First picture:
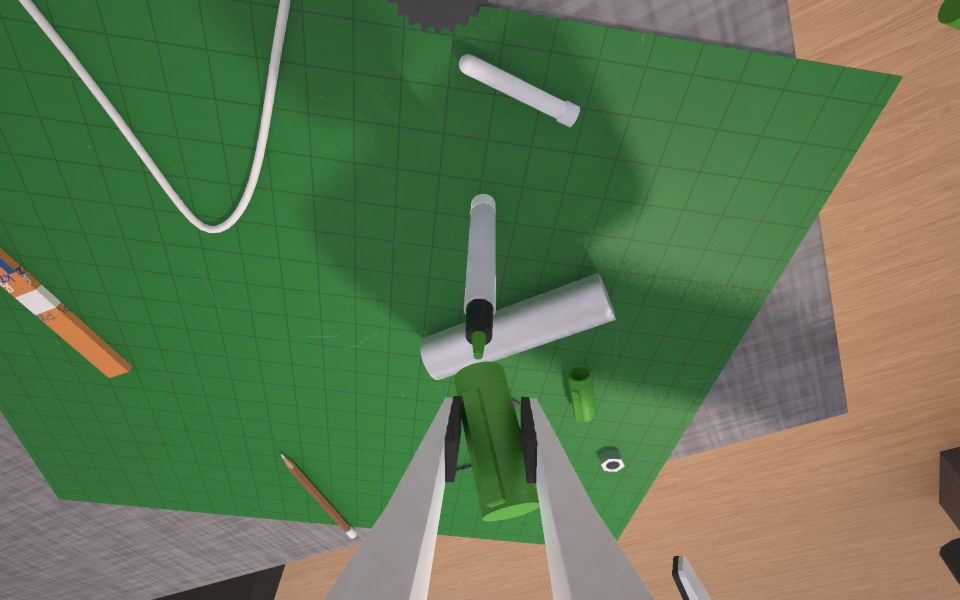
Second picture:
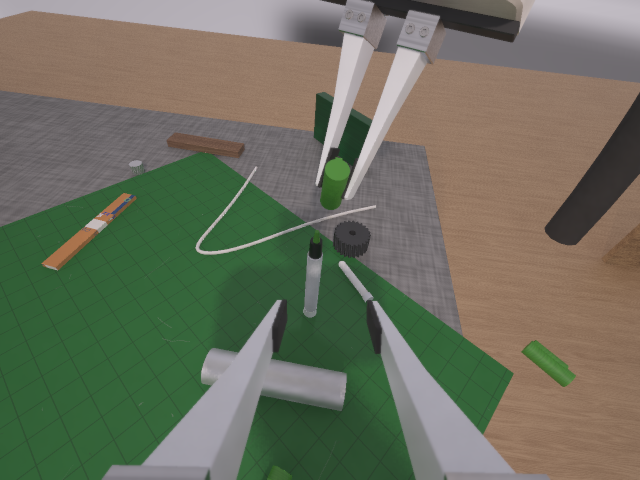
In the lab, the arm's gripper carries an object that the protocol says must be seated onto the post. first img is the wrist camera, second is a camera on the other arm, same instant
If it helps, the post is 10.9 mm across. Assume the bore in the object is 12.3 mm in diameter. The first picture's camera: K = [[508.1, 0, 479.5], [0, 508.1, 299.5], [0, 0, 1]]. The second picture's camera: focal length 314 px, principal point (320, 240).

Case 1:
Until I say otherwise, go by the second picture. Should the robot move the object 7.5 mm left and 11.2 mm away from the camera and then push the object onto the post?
No. That move goes the wrong way. Swing the object's back end 2.3° left and 22.7° away from the camera, pivoting on its leading end. Shift the object 7.5 mm left and 11.2 mm towards the camera. Then slide it straight on.
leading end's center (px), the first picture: (478, 373)
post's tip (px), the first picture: (478, 356)
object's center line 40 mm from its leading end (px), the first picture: (511, 511)
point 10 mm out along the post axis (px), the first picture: (477, 377)
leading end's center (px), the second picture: (330, 200)
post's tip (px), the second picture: (317, 231)
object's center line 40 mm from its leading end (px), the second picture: (337, 169)
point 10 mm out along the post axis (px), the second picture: (318, 221)
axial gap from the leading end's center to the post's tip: 21.5 mm
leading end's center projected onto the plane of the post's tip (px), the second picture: (328, 222)
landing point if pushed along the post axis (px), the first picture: (480, 327)
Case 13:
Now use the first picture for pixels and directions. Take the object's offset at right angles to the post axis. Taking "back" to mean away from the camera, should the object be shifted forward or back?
back
